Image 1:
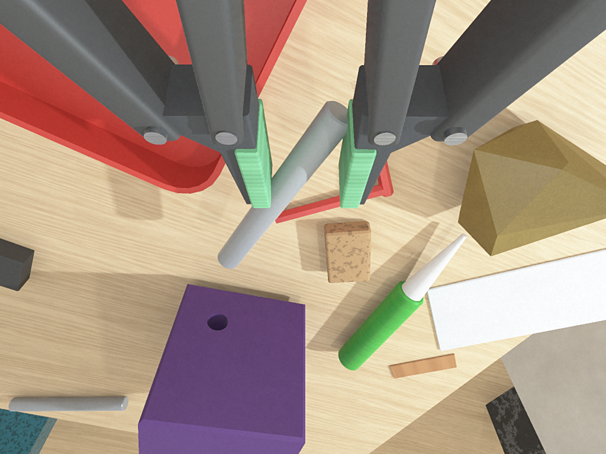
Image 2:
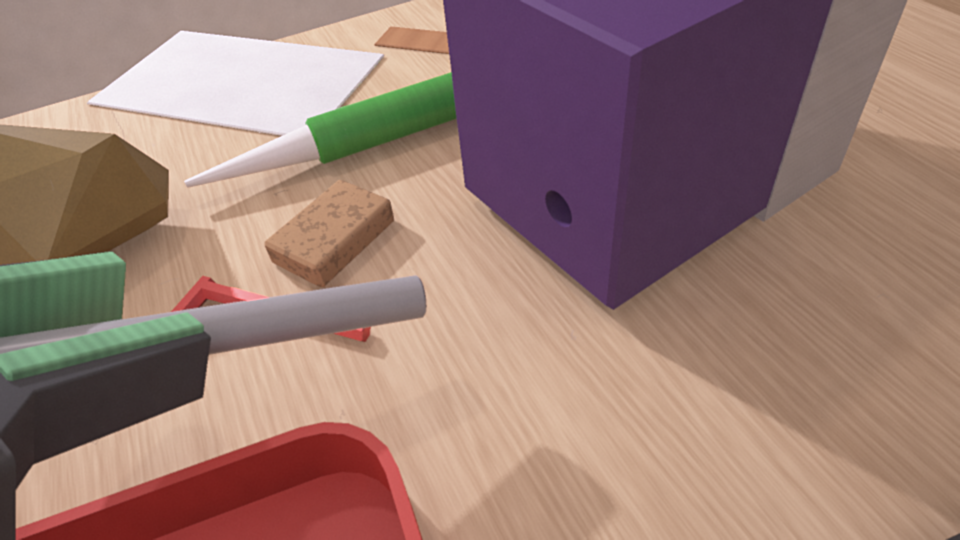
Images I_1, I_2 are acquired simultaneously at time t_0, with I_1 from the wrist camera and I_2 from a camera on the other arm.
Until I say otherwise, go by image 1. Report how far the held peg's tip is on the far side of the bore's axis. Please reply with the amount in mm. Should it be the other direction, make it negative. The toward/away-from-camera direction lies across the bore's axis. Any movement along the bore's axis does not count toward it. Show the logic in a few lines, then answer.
Image 1: tip at (228, 259), bore at (217, 321)
Image 2: tip at (421, 296), bore at (558, 208)
Let g be the gap along the axis, d the offset away from image 1's camera, and s the offset to the right in image 1
s ≈ -0.5 mm
In image 1 it looks 25.5 mm out along the axis: 0.59 g + 0.81 d = 25.5
In image 2 it looks 35.6 mm out along the axis: 0.87 g + 0.36 d + 0.34 s = 35.6
Solving: g = 40.2 mm, d = 2.2 mm
So: 2.2
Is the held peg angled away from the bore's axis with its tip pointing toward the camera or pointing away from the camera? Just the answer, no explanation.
Away
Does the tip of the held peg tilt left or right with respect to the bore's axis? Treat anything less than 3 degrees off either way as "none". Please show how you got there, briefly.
Tip at (228, 259)
50 mm back along its center line: (283, 187)
If it were straight, that would be at (247, 154)
The difference has a component of 40.1 px right
At about 3.02 px/mm, that's 40.1 / 3.02 = 13.3 mm
Its tail end leans asin(13.3 / 50) = 15° that way, so its tip points left
So: Left
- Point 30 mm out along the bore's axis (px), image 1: (225, 279)
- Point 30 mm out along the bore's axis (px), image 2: (457, 266)
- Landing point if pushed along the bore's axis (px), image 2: (559, 216)
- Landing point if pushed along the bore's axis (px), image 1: (217, 318)
